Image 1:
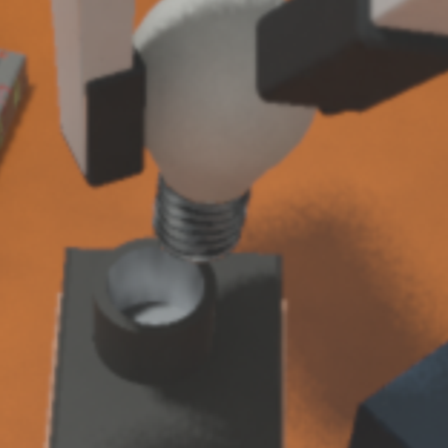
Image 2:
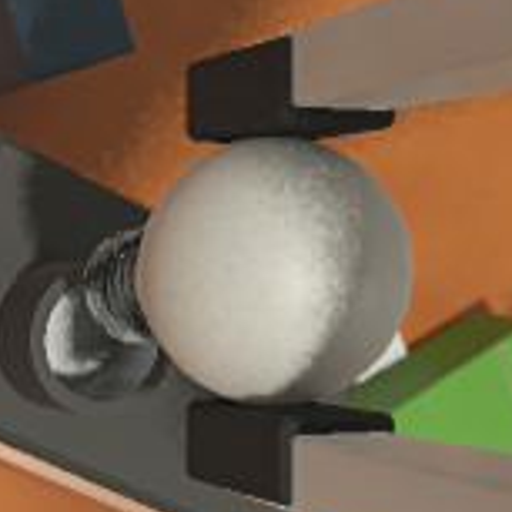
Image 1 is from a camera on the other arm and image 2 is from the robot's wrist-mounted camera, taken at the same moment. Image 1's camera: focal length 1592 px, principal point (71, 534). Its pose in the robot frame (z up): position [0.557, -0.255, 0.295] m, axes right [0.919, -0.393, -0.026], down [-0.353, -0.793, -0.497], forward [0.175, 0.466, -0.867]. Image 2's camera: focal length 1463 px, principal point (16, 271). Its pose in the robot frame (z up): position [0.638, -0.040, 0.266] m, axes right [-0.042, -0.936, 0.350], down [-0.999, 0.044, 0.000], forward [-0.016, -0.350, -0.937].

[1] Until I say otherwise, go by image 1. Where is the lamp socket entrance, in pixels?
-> (154, 284)
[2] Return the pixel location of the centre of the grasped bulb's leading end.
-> (196, 229)
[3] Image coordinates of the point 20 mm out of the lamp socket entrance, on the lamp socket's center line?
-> (157, 197)
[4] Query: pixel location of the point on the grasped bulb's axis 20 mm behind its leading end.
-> (212, 136)
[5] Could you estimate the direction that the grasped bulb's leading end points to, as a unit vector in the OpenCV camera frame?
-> [-0.04, 0.49, 0.87]
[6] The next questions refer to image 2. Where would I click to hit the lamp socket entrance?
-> (102, 340)
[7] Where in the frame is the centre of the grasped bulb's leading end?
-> (133, 286)
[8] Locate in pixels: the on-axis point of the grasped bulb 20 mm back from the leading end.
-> (220, 276)
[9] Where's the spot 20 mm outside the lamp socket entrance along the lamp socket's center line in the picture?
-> (175, 348)
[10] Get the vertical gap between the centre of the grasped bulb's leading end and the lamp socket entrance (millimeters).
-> 9.8 mm
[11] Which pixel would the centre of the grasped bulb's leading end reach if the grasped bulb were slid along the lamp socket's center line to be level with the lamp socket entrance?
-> (100, 285)
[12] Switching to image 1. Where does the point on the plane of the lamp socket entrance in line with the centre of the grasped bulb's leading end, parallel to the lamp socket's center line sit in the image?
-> (194, 270)
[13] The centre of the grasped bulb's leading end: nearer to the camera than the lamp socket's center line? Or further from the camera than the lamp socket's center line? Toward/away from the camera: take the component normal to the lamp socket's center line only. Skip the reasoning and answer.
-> Further
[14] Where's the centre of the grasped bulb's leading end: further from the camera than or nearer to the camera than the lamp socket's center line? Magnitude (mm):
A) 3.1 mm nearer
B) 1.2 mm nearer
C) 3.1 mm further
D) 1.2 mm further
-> C
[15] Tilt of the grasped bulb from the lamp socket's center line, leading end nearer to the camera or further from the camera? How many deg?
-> 0°
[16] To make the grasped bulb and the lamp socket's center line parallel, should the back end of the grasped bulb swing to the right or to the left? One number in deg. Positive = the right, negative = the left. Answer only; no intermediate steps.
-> -4
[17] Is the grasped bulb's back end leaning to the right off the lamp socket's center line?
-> Yes
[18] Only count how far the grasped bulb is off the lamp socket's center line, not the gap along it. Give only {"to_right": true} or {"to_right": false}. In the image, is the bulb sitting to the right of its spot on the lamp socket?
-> {"to_right": true}
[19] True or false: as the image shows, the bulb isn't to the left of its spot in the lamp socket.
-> True
